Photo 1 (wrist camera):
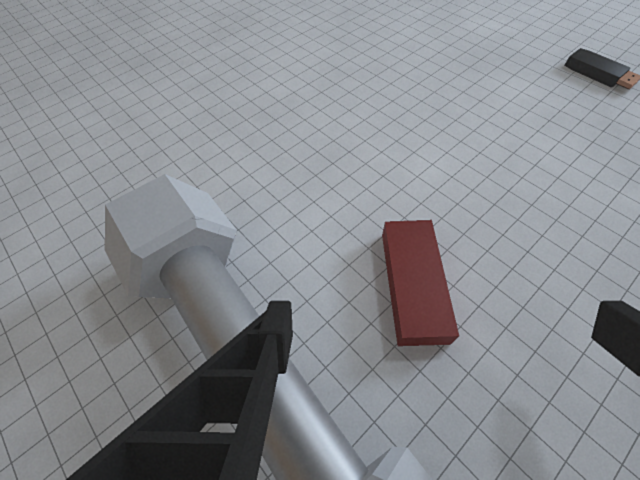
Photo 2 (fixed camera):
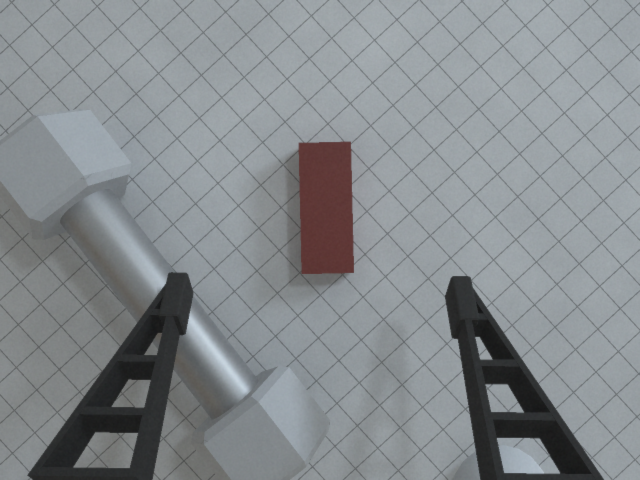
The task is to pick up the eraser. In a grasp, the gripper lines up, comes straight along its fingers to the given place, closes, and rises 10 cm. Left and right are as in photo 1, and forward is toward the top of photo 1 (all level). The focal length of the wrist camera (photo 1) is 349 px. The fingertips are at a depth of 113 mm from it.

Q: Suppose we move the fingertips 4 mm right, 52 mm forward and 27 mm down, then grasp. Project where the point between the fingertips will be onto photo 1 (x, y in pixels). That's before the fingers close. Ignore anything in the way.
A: (413, 232)

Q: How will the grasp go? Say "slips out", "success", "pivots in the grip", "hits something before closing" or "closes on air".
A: success
